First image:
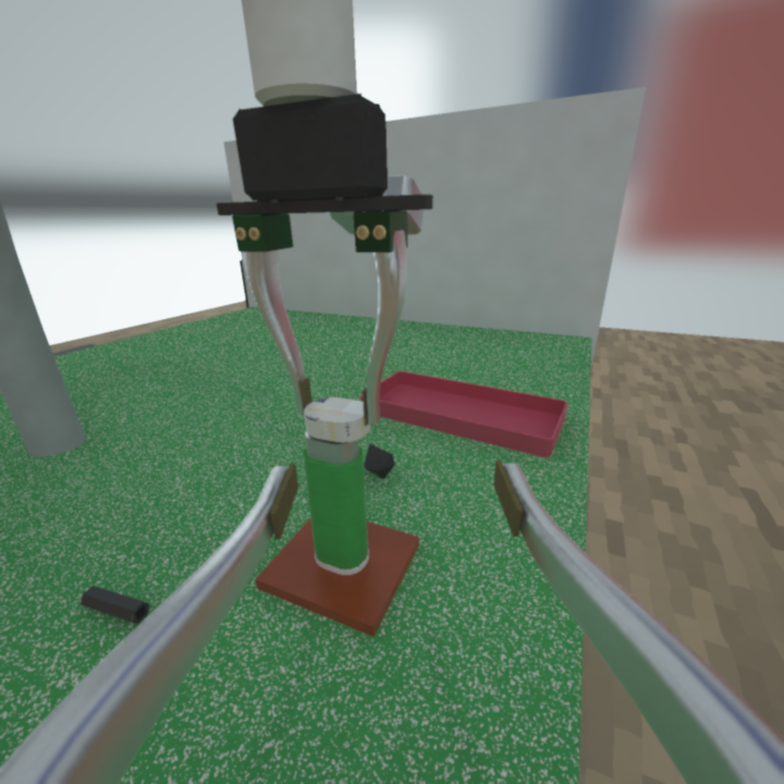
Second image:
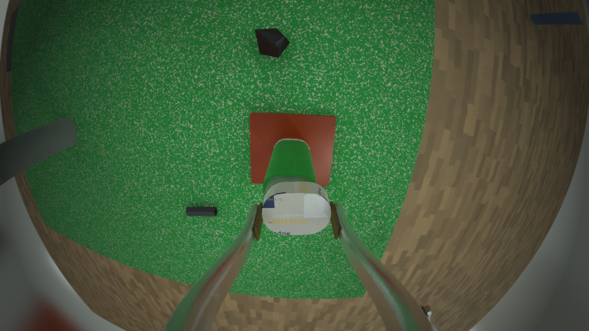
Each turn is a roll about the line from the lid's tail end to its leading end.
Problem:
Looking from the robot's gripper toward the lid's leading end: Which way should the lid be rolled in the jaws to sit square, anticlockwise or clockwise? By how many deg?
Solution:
0°
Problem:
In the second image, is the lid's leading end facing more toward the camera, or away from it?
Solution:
away
